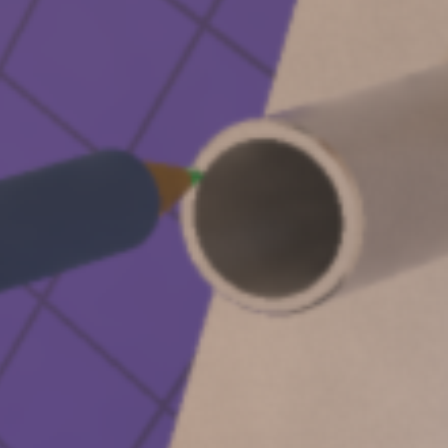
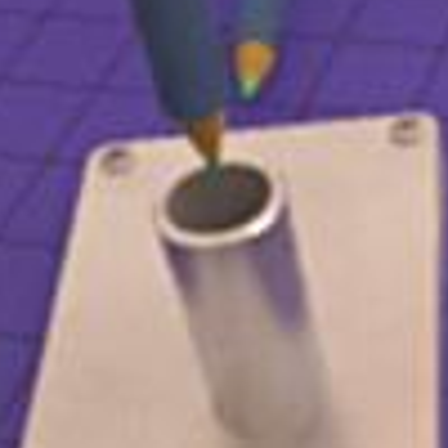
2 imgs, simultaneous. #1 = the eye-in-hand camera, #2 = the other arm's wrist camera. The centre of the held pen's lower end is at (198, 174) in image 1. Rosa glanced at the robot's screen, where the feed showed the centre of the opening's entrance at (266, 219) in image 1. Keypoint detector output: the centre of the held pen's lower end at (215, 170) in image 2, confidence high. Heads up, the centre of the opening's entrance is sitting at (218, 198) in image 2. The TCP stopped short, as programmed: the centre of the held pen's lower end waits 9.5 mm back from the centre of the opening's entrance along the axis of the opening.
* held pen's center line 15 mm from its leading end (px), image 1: (93, 207)
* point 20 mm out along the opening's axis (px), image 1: (131, 264)
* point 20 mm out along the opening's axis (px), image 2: (186, 84)
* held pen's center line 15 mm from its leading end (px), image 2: (191, 81)
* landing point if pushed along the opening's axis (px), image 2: (230, 223)
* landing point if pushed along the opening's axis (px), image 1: (261, 155)
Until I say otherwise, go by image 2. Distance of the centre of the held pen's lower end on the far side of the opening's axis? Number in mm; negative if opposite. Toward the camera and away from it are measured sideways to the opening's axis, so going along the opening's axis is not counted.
-5.9
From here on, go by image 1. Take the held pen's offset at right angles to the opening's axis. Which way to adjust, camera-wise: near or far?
Far.
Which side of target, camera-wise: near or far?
Near.
